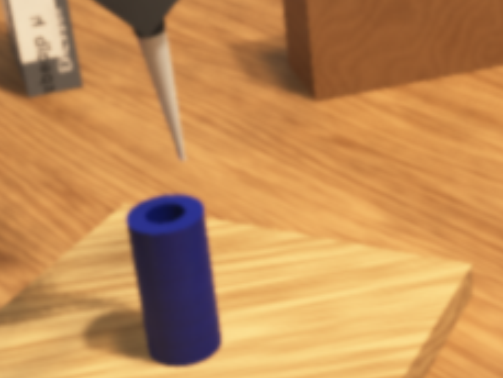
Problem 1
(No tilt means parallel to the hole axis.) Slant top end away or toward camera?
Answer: away

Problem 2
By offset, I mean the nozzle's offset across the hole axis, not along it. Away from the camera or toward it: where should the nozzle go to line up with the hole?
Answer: Toward it

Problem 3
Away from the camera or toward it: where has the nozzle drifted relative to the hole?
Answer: Away from it

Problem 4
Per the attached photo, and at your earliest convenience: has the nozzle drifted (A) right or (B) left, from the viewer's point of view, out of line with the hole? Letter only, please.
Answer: A

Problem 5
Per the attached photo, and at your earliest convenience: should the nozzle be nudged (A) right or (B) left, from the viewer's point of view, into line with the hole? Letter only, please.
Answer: B

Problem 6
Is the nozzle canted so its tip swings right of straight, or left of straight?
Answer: Right

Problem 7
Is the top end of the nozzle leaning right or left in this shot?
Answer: Left.

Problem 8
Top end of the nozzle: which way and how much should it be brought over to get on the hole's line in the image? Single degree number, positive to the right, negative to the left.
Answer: 5°
